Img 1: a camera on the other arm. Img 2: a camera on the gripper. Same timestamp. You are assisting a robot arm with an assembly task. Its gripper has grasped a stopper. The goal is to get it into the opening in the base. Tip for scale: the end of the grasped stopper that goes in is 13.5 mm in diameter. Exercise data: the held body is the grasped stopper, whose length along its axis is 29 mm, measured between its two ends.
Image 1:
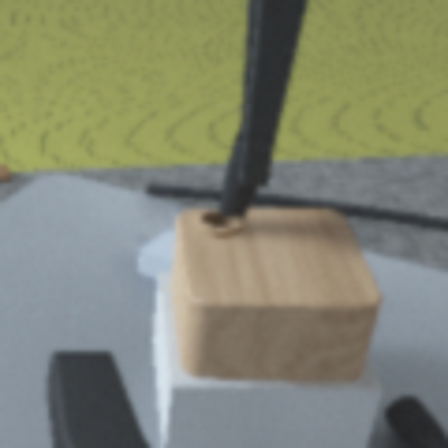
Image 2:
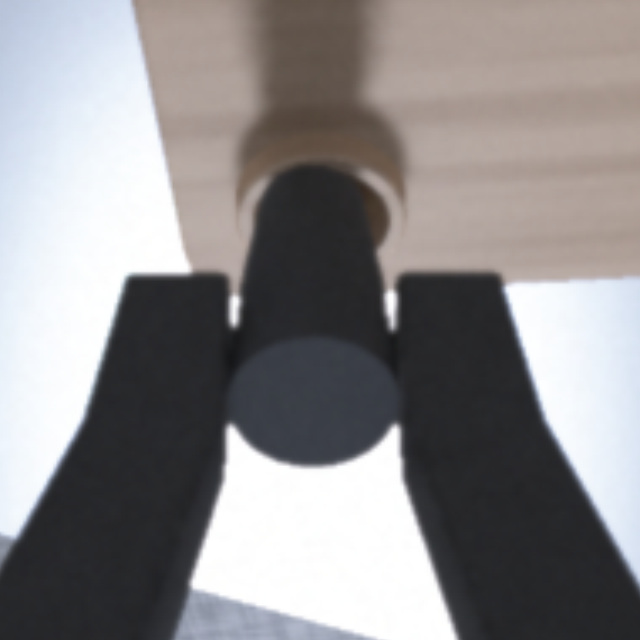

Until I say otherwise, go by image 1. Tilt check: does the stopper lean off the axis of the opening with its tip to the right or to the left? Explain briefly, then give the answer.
Tip at (232, 211)
10 mm back along its center line: (239, 188)
If it were straight, that would be at (235, 187)
The difference has a component of 4.4 px to the right
At about 2.84 px/mm, that's 4.4 / 2.84 = 1.5 mm
Its rear end leans asin(1.5 / 10) = 9° that way, so its tip points to the left
So: Left
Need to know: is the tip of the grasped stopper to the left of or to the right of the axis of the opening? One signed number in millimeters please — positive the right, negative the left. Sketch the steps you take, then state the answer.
Tip at (232, 211), opening at (220, 218)
Gap along the axis ≈ 2.6 mm
Pushed straight in, it lands at (231, 217)
Its miss has a component of 11.2 px to the right
Scale that way ≈ 2.76 px/mm
Offset = 11.2 / 2.76 = 4.1 mm
So: 4.1
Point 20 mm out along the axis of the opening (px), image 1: (226, 169)
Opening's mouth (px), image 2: (321, 222)
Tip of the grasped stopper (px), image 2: (311, 209)
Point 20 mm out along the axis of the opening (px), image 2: (323, 370)
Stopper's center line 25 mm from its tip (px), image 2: (313, 371)
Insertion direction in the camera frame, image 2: [0.00, -0.70, 0.71]
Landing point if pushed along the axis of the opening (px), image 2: (311, 191)
